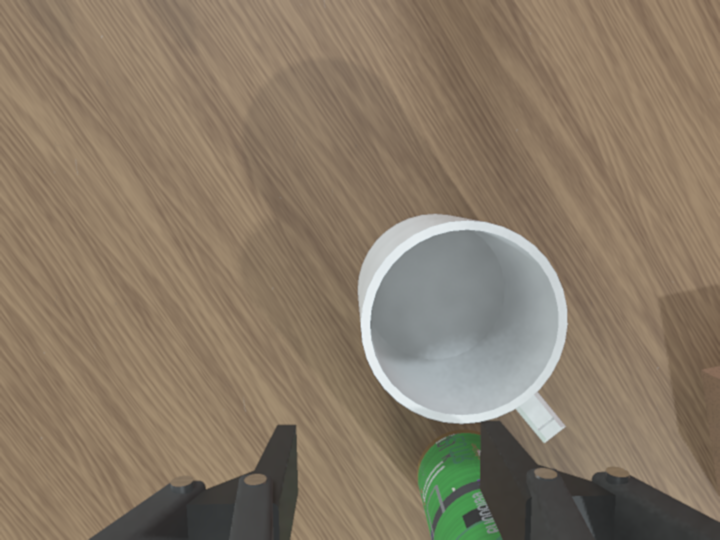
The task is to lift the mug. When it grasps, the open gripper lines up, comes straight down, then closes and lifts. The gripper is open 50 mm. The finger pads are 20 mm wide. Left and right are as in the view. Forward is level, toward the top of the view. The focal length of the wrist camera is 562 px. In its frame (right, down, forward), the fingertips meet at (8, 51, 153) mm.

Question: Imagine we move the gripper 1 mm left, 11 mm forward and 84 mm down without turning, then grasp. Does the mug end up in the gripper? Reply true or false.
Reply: true

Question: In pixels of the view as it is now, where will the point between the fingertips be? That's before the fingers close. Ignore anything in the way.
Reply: (373, 339)

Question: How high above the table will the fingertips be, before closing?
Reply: 75 mm
